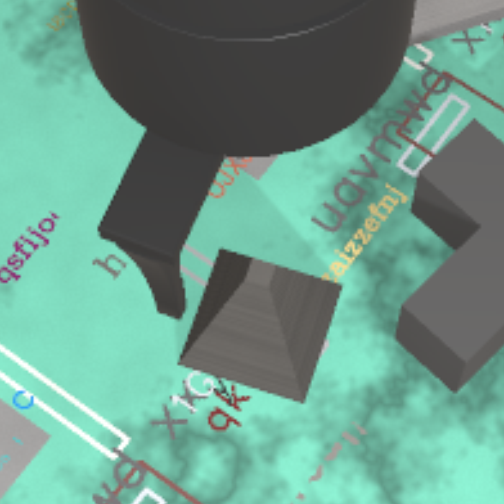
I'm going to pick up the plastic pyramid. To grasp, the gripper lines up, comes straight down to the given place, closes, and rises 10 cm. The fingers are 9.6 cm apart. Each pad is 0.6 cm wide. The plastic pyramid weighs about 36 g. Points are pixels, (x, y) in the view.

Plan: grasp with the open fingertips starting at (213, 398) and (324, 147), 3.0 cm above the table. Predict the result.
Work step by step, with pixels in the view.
Way in: clear.
The fingers overlap it by 1.9 cm from their tips.
Width at the pads: 2.1 cm
Once gripped, the pads press on it about 20° from head-on.
Weight: about 36 g
Center of mass: (261, 309), 0.0 cm horizontally from the middle of where it's gripped
The pads can hold that.
Answer: It's held firmly, and lifts cleanly.
